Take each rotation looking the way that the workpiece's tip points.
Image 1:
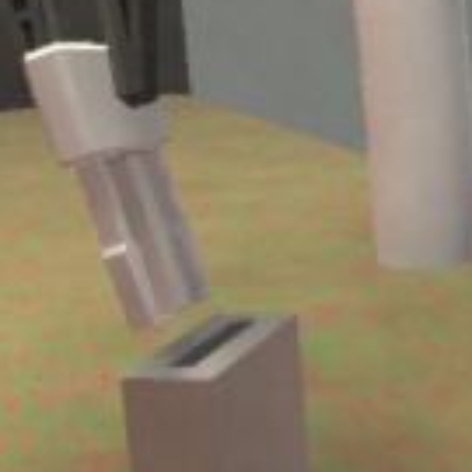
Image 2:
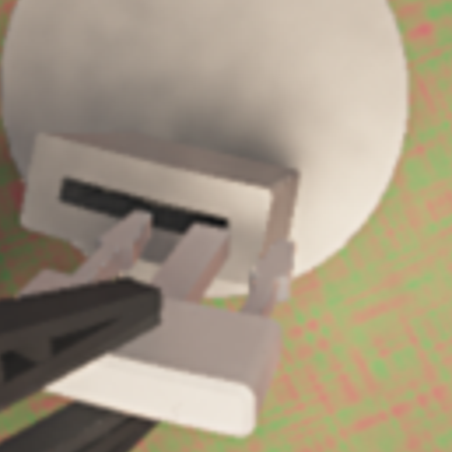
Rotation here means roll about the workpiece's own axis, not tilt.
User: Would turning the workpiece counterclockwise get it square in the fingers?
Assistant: Yes
